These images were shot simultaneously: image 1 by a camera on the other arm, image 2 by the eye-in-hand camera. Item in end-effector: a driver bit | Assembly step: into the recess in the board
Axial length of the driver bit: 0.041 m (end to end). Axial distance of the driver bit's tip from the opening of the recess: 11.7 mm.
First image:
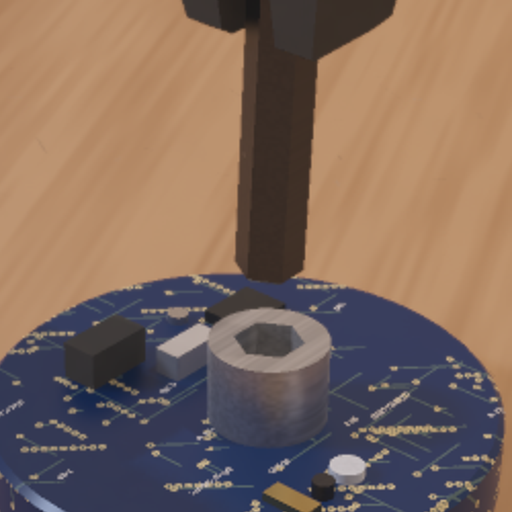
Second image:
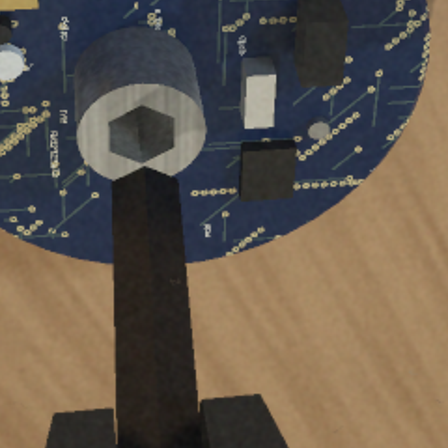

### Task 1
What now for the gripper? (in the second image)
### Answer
Swing the driver bit's rear end 3° to the right, pivoting on its tip. Shift the driver bit 1.2 mm further from the camera. Then push it straight in.
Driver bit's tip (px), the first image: [269, 269]
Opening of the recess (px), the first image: [269, 339]
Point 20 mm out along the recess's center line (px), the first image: [272, 209]
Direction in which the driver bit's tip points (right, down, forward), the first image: [-0.05, 0.80, 0.60]
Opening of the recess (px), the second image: [141, 134]
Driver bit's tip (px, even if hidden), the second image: [145, 191]
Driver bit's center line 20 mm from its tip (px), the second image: [152, 322]
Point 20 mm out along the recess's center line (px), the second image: [156, 249]
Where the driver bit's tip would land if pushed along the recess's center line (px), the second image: [137, 128]
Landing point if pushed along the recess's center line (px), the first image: [267, 344]
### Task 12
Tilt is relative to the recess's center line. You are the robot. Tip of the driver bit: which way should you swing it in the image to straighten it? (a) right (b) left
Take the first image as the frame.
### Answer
a
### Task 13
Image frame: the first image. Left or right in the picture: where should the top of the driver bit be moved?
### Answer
Left
